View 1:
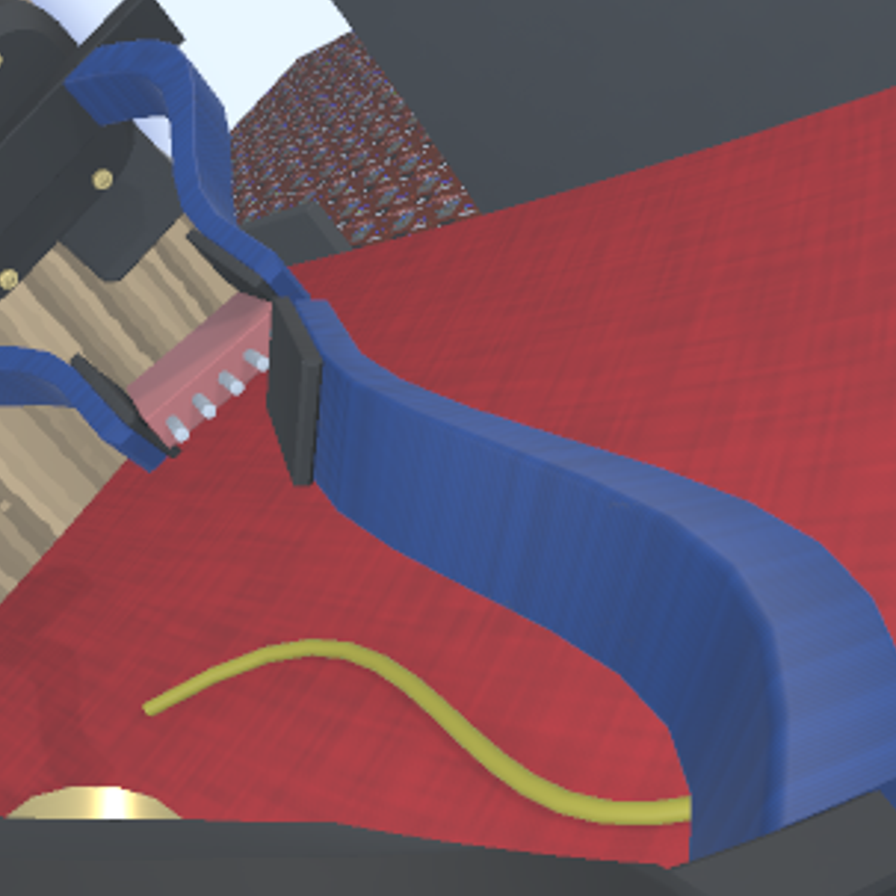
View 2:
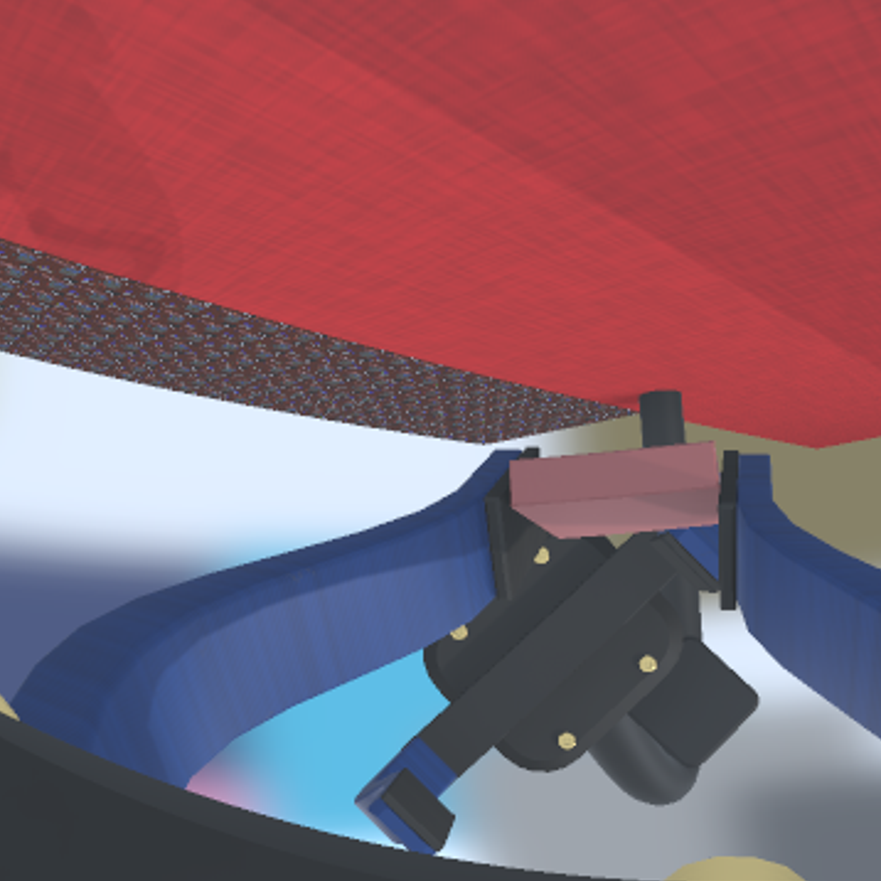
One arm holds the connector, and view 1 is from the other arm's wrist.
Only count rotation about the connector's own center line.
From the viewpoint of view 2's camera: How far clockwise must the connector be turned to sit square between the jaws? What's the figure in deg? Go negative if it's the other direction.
7
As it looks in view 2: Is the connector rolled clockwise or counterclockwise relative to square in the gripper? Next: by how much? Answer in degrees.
Counterclockwise, 7°
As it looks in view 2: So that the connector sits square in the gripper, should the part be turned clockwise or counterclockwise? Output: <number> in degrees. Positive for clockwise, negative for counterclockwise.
7
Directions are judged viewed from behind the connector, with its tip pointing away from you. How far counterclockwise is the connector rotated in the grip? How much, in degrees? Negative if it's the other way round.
7
